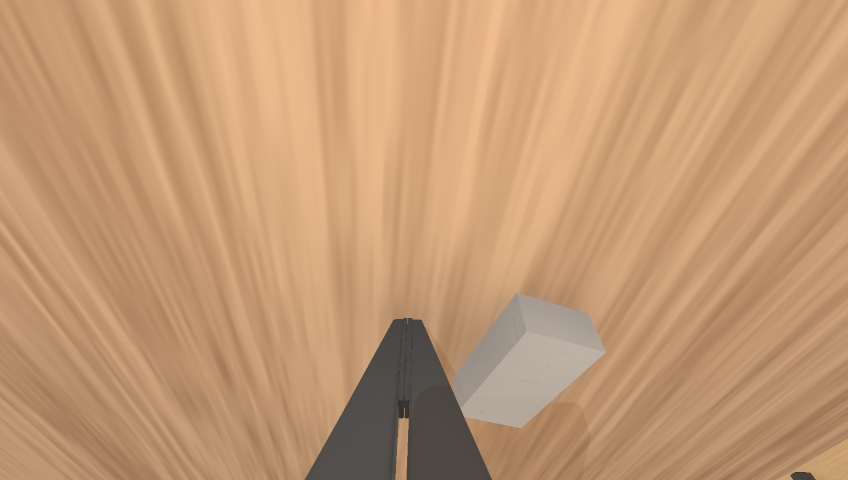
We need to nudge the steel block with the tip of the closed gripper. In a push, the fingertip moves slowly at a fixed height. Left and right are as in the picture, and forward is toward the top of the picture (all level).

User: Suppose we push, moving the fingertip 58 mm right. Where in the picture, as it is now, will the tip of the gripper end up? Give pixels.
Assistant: (569, 328)

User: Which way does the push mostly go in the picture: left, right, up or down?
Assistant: right

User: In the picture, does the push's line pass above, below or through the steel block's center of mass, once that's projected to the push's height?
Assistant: Above it

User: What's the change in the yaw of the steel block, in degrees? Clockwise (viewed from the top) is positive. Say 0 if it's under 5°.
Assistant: 49
